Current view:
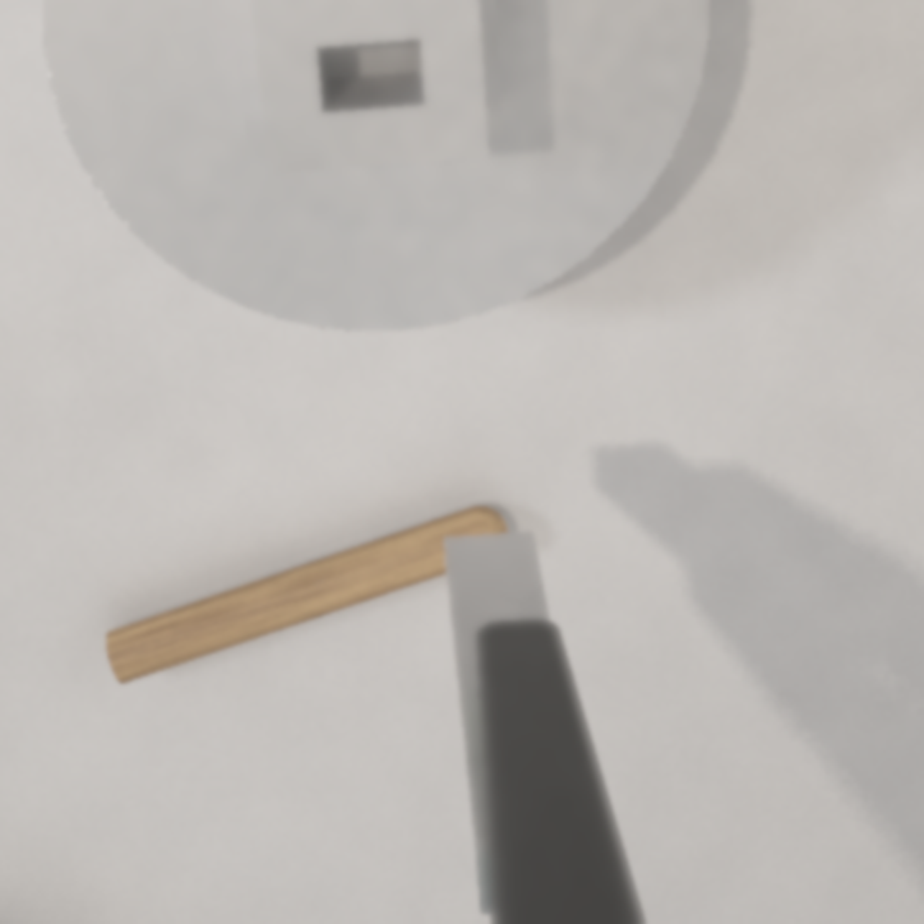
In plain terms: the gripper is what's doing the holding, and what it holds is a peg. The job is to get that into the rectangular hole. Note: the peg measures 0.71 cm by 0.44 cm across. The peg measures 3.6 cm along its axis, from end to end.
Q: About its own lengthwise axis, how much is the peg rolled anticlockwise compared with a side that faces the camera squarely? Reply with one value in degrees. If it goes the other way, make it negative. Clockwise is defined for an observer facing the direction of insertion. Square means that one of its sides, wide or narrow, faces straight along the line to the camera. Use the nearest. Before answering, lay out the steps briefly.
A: Across its leading end, its midline runs from (445, 562) to (534, 556)
Square to the camera, that would run from (446, 565) to (534, 553)
So it's rolled about 4° clockwise
Answer: -4
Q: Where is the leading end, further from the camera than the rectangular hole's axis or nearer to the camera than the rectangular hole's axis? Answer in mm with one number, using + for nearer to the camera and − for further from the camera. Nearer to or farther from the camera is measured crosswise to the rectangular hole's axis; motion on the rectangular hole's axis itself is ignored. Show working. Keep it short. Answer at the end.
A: Leading end at (490, 559), rectangular hole at (371, 76)
Gap along the axis ≈ 7.2 mm
Pushed straight in, it lands at (482, 511)
Its miss has a component of 446.4 px further from the camera
Scale that way ≈ 11.43 px/mm
Offset = 446.4 / 11.43 = 39.1 mm
Answer: -39.1
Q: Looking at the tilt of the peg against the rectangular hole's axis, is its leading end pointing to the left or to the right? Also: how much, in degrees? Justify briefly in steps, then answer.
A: Leading end at (490, 559)
10 mm back along its center line: (500, 632)
If it were straight, that would be at (502, 632)
The difference has a component of 1.8 px to the left
At about 13.42 px/mm, that's 1.8 / 13.42 = 0.1 mm
Its rear end leans asin(0.1 / 10) = 1° that way, so its leading end points to the right
Answer: Right, 1 deg
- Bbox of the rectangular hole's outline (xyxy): [316, 39, 425, 113]
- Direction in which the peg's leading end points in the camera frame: [0.00, -0.27, 0.96]
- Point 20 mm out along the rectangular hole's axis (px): (380, 166)
